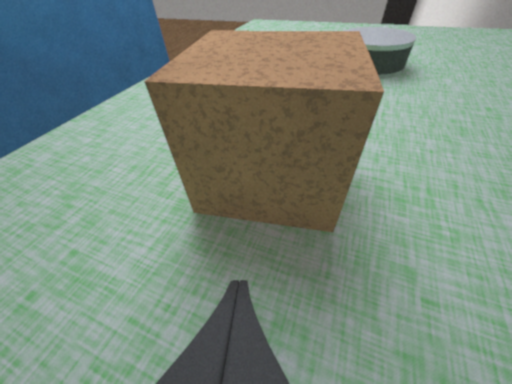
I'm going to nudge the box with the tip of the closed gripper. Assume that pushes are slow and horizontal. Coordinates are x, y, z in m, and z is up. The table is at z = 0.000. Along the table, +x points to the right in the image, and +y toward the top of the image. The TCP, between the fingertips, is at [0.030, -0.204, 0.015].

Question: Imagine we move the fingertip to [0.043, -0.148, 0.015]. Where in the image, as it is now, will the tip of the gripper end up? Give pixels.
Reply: [265, 188]

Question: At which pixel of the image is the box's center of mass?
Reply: [270, 128]

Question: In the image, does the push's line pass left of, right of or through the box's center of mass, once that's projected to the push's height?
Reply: Through it

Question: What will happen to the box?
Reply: It slides along with almost no turn.
